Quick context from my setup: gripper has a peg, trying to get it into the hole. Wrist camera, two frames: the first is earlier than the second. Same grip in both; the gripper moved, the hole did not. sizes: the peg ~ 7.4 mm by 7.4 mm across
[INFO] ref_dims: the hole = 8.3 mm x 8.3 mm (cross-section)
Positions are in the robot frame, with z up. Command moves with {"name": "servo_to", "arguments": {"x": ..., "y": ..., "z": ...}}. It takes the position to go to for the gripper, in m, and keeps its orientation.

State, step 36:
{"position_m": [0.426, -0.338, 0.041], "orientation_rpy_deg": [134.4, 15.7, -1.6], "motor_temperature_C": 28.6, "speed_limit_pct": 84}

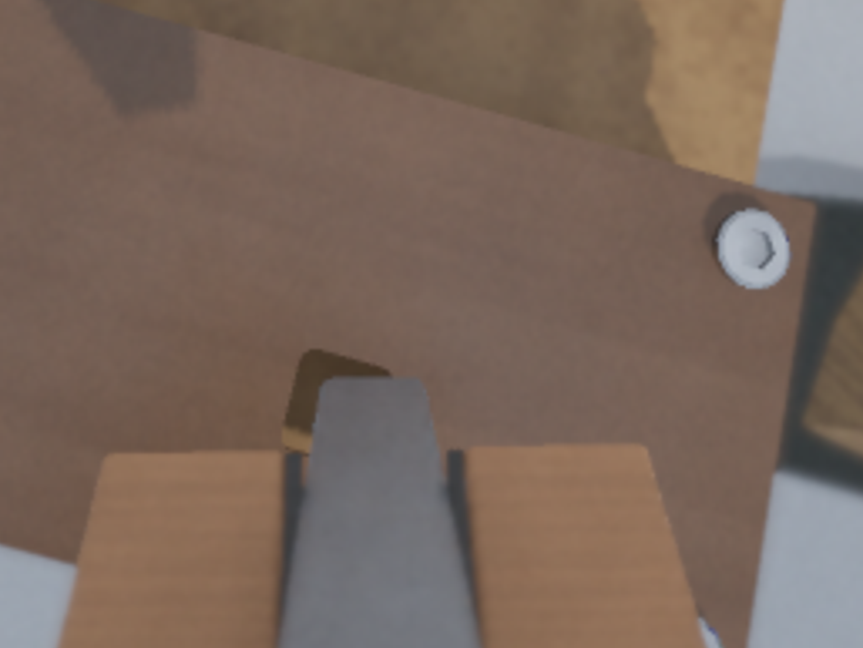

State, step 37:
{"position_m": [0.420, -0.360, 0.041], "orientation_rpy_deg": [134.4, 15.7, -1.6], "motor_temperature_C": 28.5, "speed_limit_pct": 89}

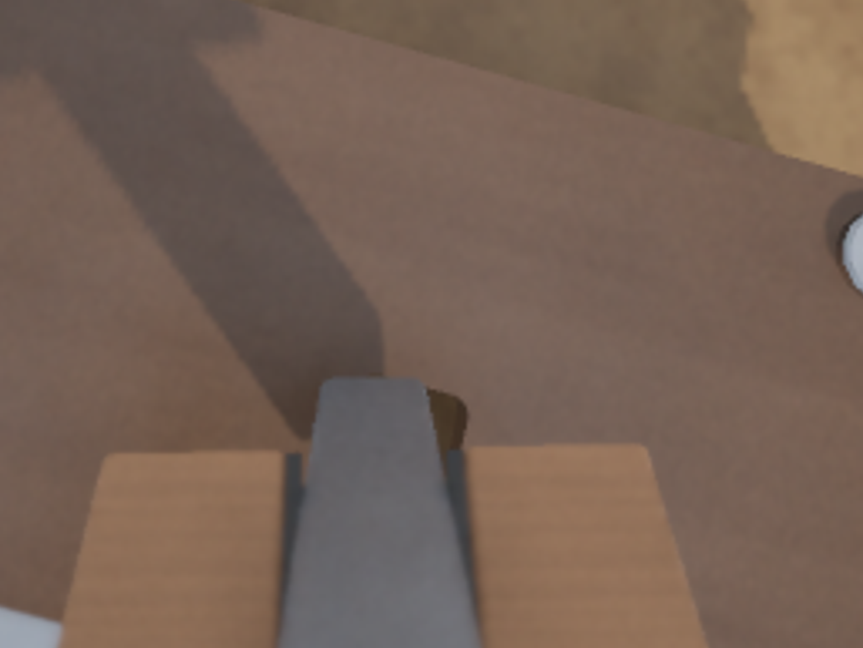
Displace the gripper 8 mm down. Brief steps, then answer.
Now at [0.420, -0.360, 0.041]
Move by [0.000, 0.000, -0.008]
x: 0.420 + 0.000 = 0.420
y: -0.360 + 0.000 = -0.360
z: 0.041 - 0.008 = 0.033
So: {"name": "servo_to", "arguments": {"x": 0.420, "y": -0.360, "z": 0.033}}
